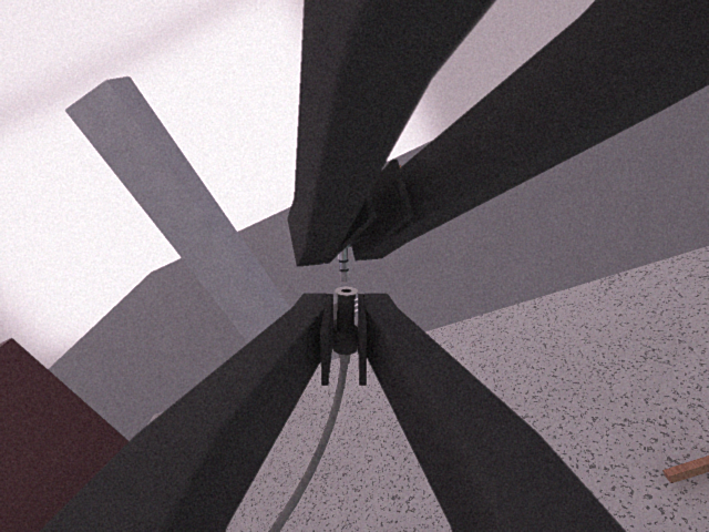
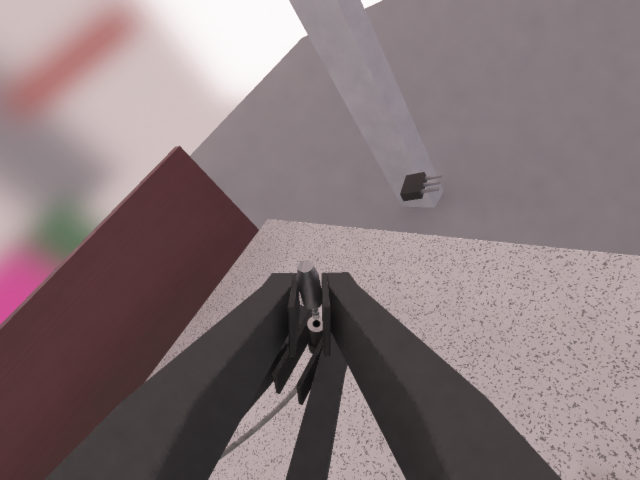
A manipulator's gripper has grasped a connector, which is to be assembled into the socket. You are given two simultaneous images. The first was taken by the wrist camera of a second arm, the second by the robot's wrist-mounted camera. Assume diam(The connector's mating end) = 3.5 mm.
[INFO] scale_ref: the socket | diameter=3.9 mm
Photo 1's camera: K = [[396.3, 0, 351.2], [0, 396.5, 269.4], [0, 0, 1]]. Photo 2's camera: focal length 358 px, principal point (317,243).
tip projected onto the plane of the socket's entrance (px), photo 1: (344,289)
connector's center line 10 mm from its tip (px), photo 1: (343,255)
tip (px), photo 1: (344,281)
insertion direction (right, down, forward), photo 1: [-0.03, 0.95, 0.31]
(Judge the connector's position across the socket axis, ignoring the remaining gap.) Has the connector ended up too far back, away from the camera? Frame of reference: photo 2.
Yes
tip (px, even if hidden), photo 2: (316,317)
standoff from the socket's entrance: 3 mm
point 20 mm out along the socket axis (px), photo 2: (315,300)
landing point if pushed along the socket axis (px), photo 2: (316,320)
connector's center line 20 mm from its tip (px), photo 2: (311,292)
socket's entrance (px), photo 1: (346,290)
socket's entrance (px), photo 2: (316,323)
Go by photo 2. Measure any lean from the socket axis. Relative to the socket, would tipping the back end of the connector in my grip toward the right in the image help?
Yes
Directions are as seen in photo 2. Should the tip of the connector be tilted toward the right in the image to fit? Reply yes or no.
no
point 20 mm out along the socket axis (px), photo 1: (347,237)
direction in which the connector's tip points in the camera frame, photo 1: [0.05, 0.94, 0.35]
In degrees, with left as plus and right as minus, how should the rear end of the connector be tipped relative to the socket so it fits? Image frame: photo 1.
-4°
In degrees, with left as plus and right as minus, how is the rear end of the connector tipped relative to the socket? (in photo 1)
+4°
